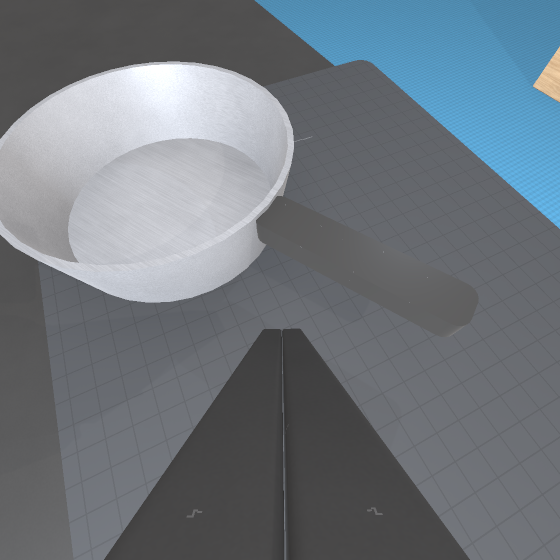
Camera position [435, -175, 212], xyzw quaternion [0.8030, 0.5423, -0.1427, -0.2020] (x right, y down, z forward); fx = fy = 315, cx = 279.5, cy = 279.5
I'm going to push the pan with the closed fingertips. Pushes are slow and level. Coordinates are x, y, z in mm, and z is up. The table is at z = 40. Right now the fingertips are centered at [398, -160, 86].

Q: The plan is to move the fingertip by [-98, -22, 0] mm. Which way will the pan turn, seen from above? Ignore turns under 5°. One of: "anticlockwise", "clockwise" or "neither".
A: neither

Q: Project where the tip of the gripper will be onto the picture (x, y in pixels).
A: [176, 191]

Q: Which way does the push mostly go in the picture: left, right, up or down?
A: up

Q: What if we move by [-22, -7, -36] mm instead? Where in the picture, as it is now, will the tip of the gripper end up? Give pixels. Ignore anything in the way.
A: [255, 329]

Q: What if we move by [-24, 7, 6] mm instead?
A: [275, 279]

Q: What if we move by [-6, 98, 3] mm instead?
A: [473, 249]

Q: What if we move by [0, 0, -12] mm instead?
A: [282, 348]
